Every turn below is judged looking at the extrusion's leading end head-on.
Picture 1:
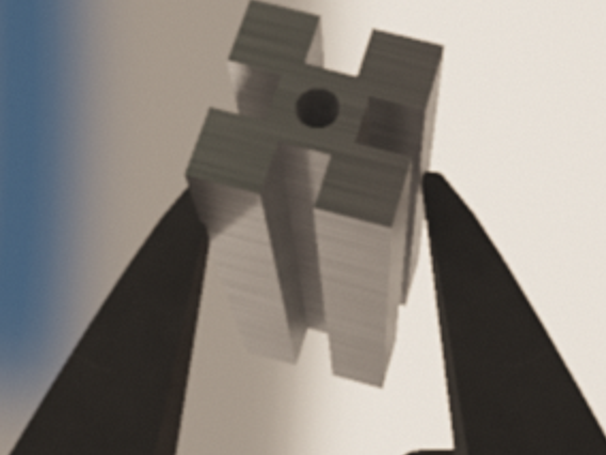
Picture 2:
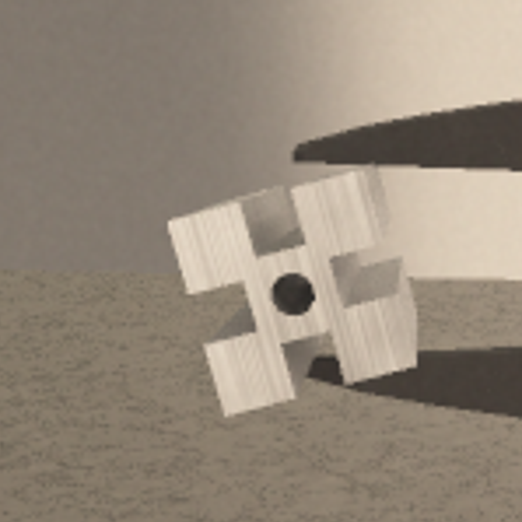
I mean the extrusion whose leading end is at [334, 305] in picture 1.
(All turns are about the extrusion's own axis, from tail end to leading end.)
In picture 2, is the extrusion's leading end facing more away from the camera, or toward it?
Toward

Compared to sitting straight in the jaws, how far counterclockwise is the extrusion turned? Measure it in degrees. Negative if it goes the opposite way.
+16.9
